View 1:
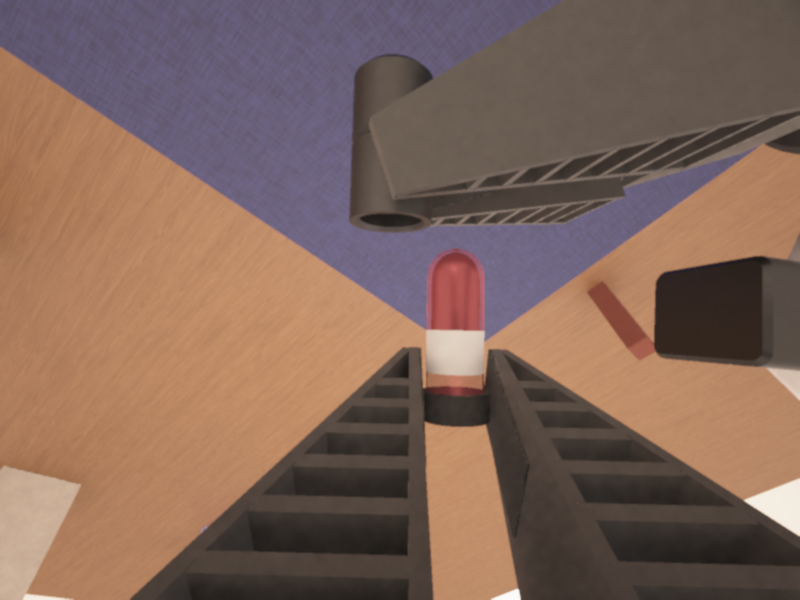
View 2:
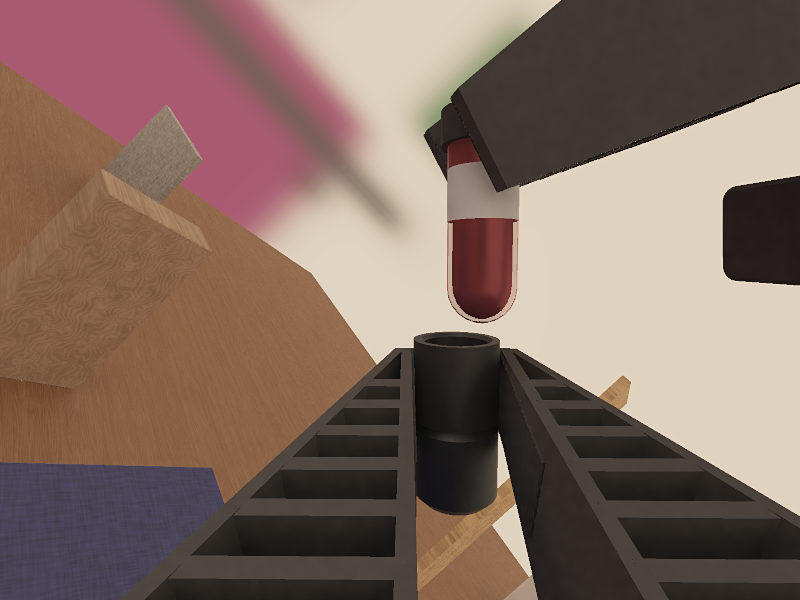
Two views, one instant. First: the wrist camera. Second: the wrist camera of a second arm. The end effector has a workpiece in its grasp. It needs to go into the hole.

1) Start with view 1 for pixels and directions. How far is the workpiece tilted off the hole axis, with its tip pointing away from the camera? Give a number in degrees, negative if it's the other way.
0
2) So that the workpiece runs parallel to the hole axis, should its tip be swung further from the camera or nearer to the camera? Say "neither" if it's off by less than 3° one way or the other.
neither
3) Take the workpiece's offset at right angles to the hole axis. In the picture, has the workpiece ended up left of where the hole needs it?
No
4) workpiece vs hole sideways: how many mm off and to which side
15.9 mm, right
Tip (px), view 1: [455, 249]
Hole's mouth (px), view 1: [390, 223]
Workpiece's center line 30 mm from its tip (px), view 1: [454, 376]
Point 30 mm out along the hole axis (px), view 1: [387, 348]
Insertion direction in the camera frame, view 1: [0.02, -1.00, 0.10]
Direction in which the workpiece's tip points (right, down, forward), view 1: [0.02, -1.00, 0.09]
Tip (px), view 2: [481, 322]
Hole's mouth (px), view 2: [456, 338]
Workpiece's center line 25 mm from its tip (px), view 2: [482, 191]
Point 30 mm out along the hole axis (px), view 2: [457, 208]
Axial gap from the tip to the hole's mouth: 6.2 mm
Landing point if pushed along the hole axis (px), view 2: [480, 354]
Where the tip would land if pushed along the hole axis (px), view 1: [456, 224]
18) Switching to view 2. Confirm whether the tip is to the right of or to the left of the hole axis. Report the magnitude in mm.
Right, 5.2 mm
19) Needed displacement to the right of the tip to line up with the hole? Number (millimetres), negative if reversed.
-5.2
